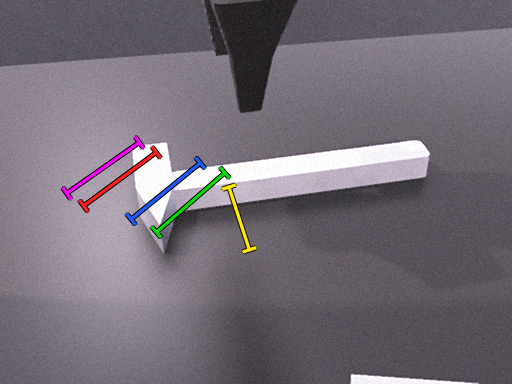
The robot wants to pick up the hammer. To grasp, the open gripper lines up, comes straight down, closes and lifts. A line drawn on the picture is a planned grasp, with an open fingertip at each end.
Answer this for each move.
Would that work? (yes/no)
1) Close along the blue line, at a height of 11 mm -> yes
